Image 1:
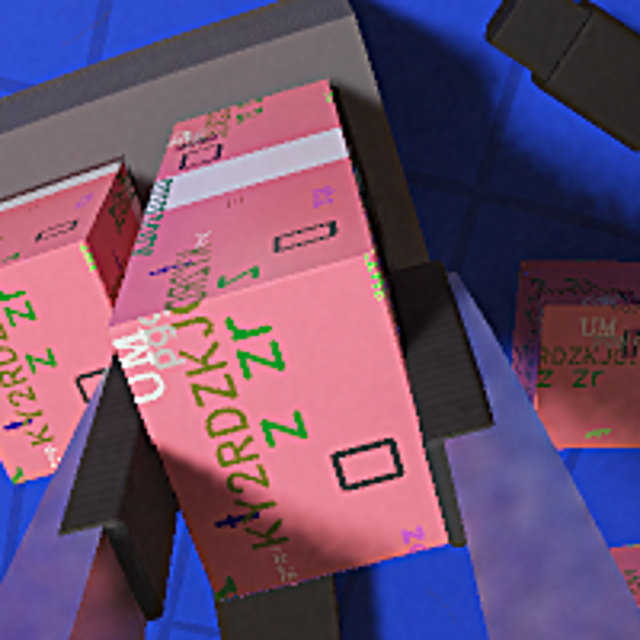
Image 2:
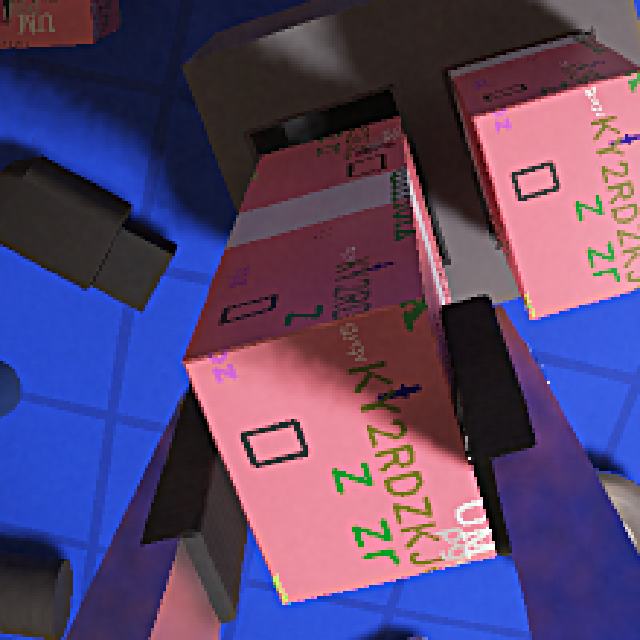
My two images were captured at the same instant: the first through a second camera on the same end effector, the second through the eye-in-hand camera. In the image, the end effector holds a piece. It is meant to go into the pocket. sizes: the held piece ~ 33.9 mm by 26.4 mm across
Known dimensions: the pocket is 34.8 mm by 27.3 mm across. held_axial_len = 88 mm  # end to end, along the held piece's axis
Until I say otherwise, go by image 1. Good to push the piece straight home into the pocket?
Not yet. Shift the piece 1.3 mm to the right and 3.7 mm away from the viewer. Then guide it straight in.
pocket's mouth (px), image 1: [287, 210]
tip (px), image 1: [280, 193]
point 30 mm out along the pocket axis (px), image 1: [289, 271]
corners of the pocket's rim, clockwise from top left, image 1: [179, 142], [333, 93], [391, 275], [245, 320]
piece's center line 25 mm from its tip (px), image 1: [281, 240]
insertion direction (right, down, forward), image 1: [-0.01, -0.42, 0.91]
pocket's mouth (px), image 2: [349, 198]
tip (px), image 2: [356, 220]
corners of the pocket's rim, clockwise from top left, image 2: [249, 135], [390, 89], [444, 260], [310, 300]
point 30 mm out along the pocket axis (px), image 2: [347, 249]
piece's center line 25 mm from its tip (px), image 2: [354, 266]
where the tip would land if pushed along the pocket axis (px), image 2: [356, 216]
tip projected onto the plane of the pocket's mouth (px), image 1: [280, 190]
